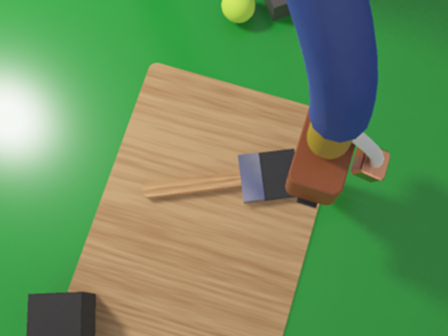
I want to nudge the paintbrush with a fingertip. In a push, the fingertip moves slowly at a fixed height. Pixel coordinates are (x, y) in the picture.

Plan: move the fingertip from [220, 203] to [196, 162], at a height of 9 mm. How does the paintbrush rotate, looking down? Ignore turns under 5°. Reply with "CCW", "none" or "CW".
CW
